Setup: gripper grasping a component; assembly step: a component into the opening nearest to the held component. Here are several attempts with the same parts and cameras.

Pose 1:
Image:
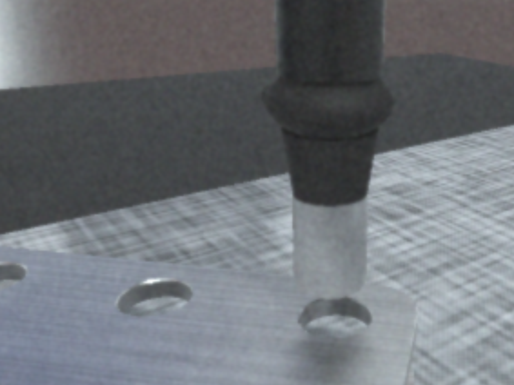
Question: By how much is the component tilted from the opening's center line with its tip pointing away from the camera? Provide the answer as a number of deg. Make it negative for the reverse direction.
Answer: 0
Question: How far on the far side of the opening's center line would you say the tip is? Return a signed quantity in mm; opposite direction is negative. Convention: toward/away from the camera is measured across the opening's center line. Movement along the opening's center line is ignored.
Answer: -1
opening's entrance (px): (335, 316)
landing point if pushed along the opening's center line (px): (330, 319)
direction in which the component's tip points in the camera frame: [-0.04, 0.95, 0.31]
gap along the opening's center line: 11 mm

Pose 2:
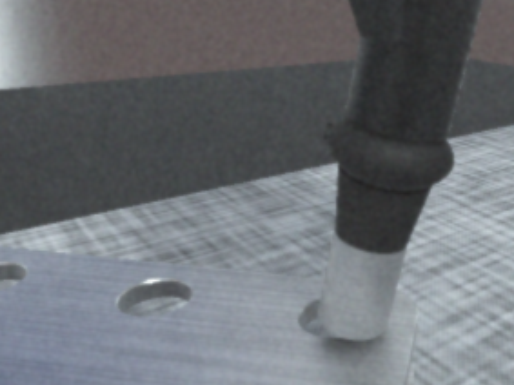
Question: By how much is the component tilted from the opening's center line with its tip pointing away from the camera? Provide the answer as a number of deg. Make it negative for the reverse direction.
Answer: +2
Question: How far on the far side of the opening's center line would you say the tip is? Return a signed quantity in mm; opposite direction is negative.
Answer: -4
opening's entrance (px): (335, 316)
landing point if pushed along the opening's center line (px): (352, 324)
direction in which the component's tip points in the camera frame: [-0.22, 0.92, 0.31]
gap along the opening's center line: 2 mm

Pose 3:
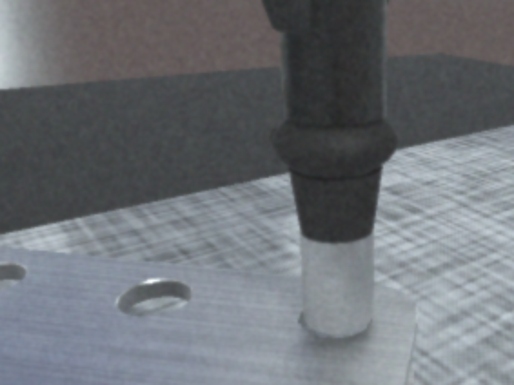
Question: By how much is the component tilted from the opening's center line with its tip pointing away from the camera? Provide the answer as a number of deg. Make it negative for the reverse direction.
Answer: -3
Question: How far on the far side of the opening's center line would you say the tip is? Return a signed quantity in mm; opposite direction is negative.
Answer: -2
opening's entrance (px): (335, 316)
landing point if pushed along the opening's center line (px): (338, 319)
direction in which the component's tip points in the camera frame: [-0.01, 0.96, 0.27]
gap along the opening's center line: 1 mm
